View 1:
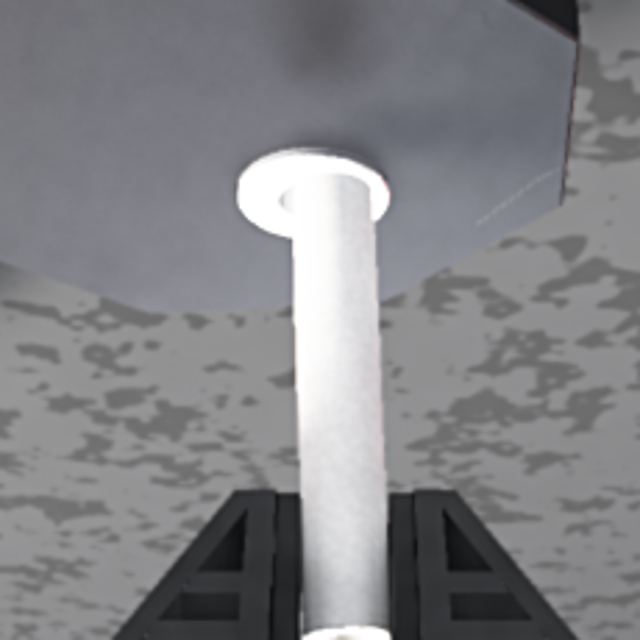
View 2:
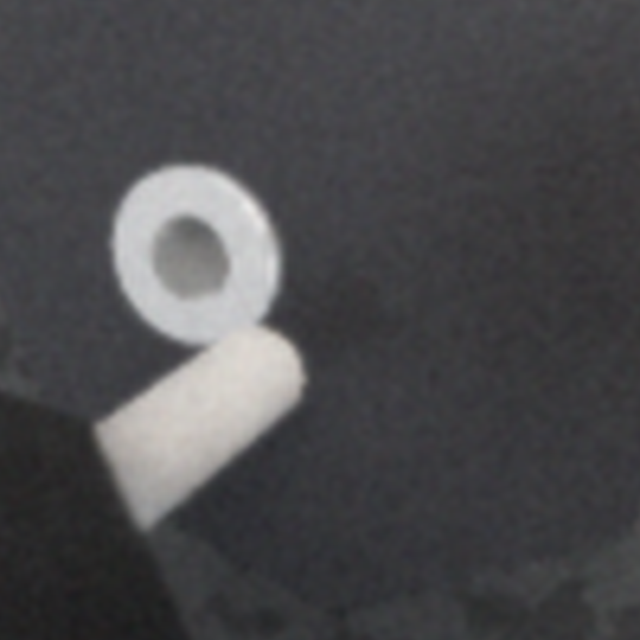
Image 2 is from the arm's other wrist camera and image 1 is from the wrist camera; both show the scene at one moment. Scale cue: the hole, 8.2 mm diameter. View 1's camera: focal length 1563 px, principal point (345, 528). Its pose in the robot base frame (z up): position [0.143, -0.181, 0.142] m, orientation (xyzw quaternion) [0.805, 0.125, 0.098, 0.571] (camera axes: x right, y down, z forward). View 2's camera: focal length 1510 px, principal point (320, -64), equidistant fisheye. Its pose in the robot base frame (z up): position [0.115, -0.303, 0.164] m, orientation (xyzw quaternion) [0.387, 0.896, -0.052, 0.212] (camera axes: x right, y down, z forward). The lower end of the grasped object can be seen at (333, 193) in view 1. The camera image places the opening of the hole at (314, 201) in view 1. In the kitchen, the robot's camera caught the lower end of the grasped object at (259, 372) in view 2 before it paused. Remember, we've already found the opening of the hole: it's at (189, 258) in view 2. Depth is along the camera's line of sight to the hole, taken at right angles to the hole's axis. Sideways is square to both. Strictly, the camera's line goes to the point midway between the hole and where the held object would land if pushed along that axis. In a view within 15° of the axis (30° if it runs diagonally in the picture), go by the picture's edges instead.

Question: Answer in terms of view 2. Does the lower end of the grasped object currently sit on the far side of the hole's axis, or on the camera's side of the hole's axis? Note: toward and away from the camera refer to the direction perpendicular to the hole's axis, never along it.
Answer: camera's side
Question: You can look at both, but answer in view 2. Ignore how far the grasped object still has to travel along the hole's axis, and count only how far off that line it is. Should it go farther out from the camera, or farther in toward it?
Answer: Farther out from the camera, 4 mm.
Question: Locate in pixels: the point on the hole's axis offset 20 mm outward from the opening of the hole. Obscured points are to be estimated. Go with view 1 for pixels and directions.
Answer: (315, 365)
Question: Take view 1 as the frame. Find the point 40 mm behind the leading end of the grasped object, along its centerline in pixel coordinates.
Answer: (345, 563)
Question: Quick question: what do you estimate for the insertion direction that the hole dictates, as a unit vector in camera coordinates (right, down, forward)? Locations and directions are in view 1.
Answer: [-0.01, -0.94, 0.33]
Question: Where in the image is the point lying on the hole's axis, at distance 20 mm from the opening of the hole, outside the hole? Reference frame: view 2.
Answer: (63, 323)
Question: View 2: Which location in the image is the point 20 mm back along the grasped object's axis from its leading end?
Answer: (138, 464)
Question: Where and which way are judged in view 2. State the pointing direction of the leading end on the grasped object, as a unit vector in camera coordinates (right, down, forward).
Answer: [0.41, -0.09, 0.91]
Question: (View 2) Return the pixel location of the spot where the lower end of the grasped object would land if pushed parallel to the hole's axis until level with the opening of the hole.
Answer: (292, 348)
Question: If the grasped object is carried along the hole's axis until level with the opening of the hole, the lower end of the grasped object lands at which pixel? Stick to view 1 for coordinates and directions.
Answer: (332, 138)
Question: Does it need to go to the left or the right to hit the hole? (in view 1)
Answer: left
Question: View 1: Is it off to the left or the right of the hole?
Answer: right
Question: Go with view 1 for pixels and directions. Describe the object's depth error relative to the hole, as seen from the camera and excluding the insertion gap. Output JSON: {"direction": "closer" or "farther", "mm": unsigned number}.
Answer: {"direction": "closer", "mm": 12}
